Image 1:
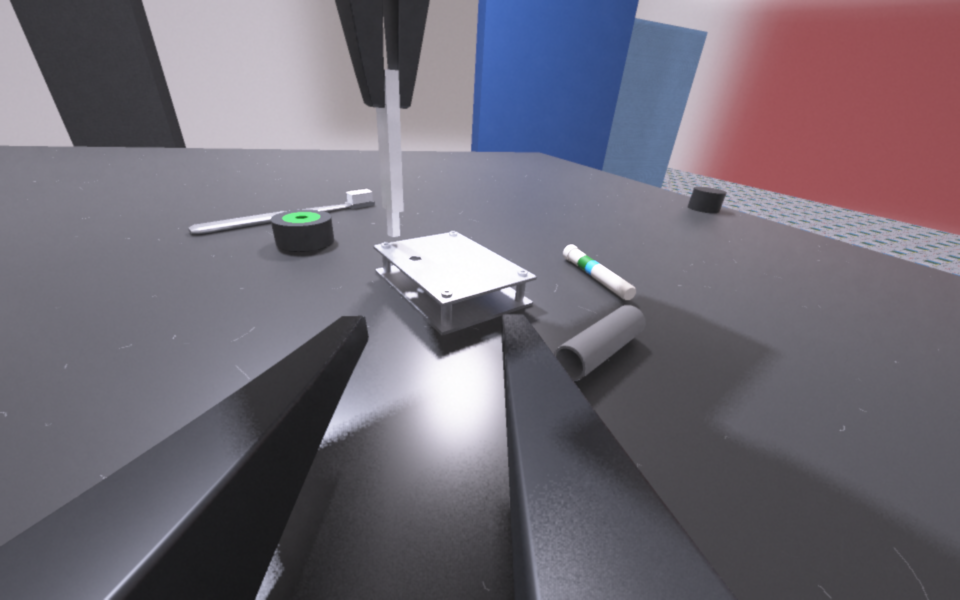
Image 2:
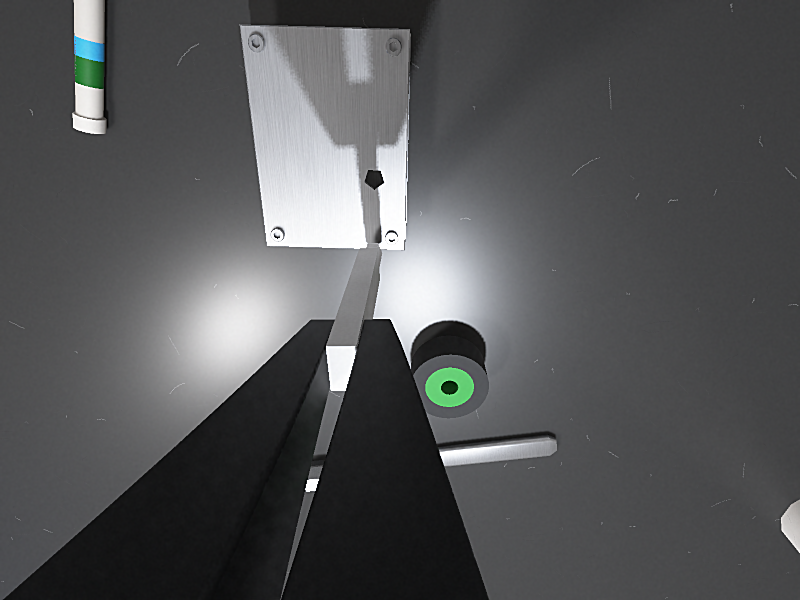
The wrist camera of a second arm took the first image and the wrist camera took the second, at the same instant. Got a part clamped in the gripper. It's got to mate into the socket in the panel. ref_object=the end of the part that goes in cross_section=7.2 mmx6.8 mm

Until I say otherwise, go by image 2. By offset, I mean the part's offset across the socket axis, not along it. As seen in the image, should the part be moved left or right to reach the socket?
Left
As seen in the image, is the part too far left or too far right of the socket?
Too far right
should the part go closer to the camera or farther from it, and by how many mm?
closer to the camera, 26 mm
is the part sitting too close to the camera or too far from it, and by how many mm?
too far from the camera, 26 mm
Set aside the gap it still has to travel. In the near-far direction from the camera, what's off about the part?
It's too far from the camera.
